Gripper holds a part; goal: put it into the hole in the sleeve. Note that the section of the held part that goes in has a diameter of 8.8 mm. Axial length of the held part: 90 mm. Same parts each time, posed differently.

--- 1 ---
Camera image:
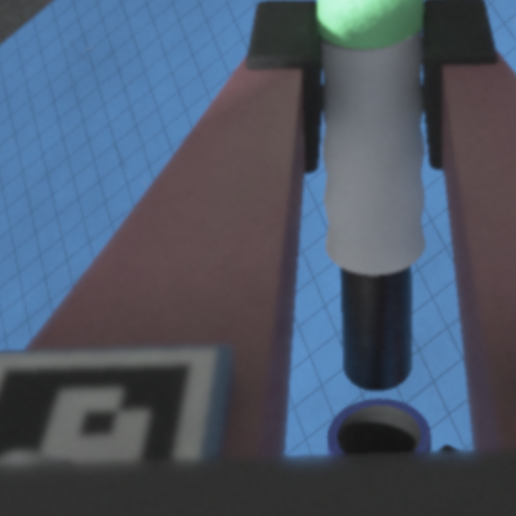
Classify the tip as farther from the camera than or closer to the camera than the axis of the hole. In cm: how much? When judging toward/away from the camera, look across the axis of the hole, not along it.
0.0 cm

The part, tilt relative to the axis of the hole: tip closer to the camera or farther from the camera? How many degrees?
0°
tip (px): (377, 367)
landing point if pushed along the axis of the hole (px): (379, 435)
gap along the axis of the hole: 1.0 cm

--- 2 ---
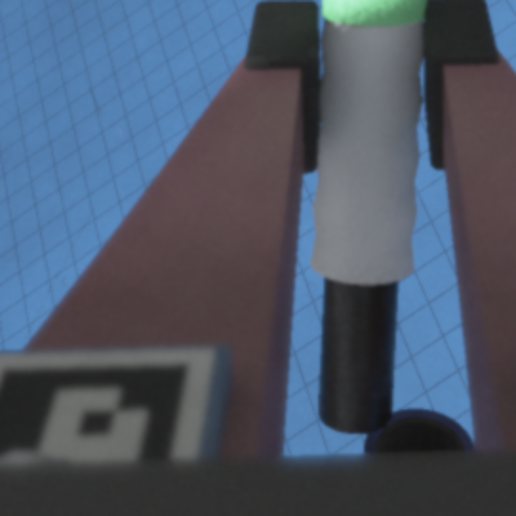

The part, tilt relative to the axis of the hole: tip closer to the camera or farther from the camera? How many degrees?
closer, 17°
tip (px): (354, 416)
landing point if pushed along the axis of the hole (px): (352, 445)
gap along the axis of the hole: 0.4 cm

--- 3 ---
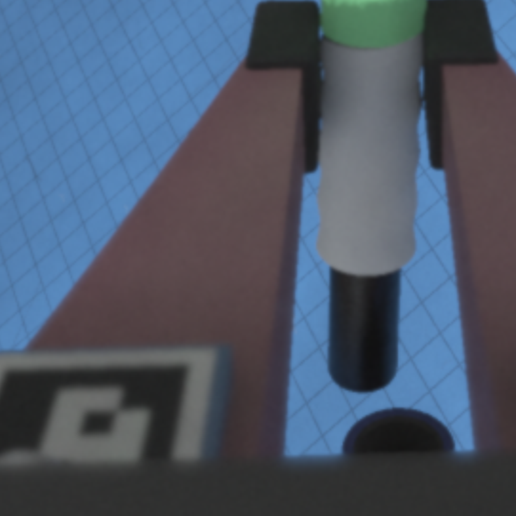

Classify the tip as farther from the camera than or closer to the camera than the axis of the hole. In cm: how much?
farther, 1.1 cm

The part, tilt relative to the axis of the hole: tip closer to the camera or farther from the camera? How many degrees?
0°
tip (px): (362, 369)
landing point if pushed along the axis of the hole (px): (362, 381)
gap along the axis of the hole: 0.2 cm

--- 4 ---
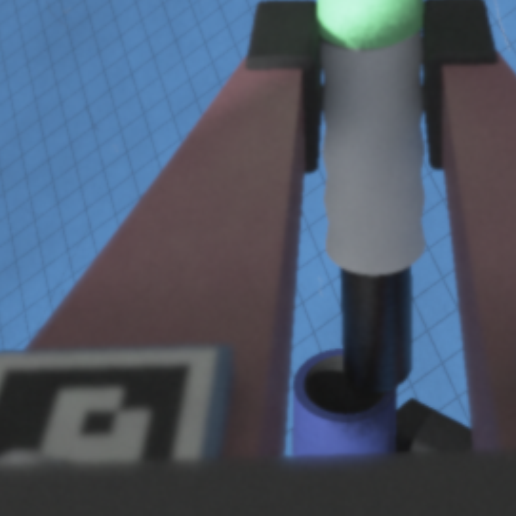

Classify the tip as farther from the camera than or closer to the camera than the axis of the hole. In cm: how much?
closer, 0.2 cm

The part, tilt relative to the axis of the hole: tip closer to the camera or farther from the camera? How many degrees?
closer, 1°
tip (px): (377, 367)
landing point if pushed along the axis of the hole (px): (376, 393)
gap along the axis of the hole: 0.4 cm

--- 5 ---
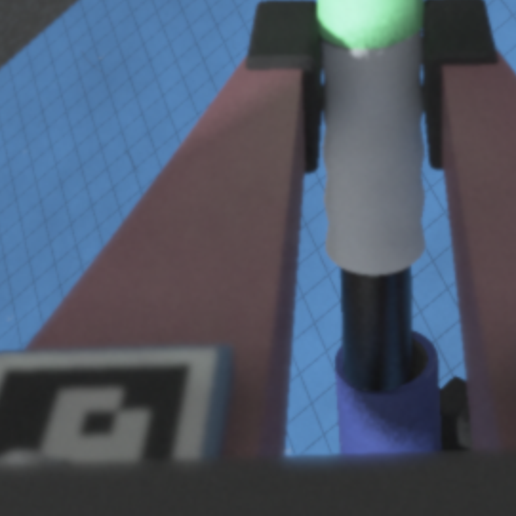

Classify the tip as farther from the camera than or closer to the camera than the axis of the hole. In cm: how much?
closer, 0.3 cm

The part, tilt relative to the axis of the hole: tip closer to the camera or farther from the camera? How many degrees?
farther, 2°
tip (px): (377, 367)
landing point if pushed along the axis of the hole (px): (378, 376)
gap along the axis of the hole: 0.1 cm

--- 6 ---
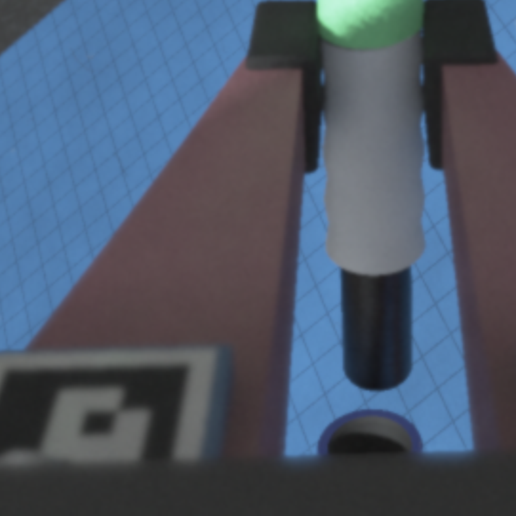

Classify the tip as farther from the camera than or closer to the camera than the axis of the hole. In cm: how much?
farther, 0.3 cm

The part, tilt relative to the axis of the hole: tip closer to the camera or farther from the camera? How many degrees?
0°
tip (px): (377, 367)
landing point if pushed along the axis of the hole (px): (379, 431)
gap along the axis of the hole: 1.0 cm

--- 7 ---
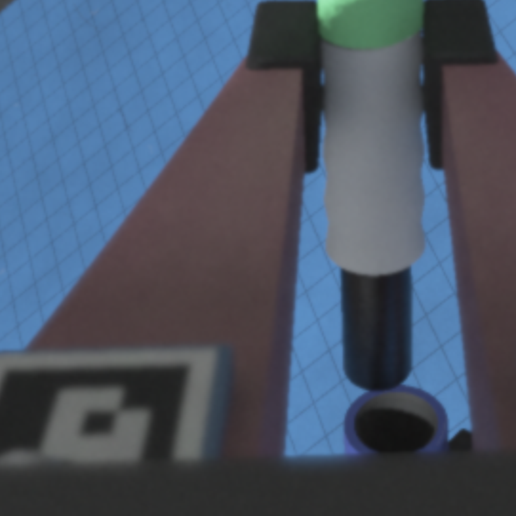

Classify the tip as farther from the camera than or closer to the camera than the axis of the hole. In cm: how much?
farther, 0.1 cm

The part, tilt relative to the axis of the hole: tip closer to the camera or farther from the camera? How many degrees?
closer, 2°
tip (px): (377, 367)
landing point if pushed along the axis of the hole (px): (378, 415)
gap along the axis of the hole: 0.7 cm

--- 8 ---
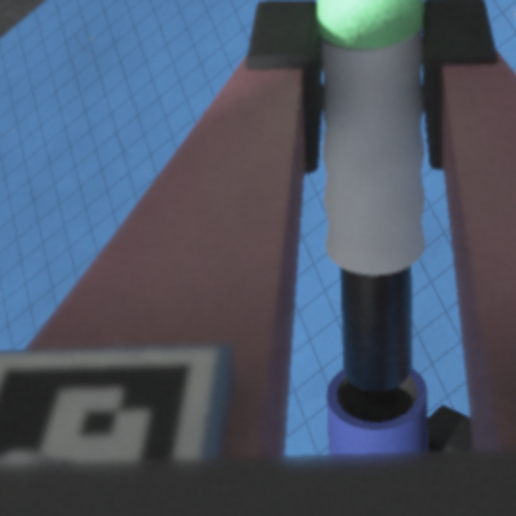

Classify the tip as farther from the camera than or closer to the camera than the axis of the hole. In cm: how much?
closer, 0.5 cm

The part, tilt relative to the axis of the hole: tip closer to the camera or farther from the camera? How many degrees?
0°
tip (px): (377, 367)
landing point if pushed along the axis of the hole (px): (378, 422)
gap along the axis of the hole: 0.8 cm
